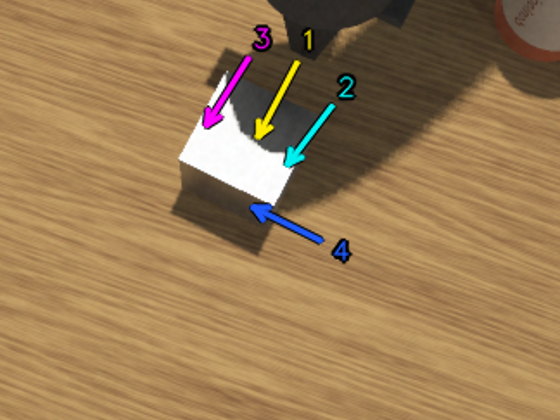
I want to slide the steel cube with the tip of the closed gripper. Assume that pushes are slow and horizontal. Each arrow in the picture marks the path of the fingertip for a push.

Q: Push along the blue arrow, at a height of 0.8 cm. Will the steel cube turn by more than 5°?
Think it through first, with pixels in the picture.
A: The push goes from [320, 240] to [253, 207].
In the picture, it goes mostly left.
The center of mass is at [247, 153]. Projected to the push's height, it's at [245, 163].
The push's line passes below the center of mass.
Pushing left, below the center of mass, turns it clockwise.
Answer: Yes
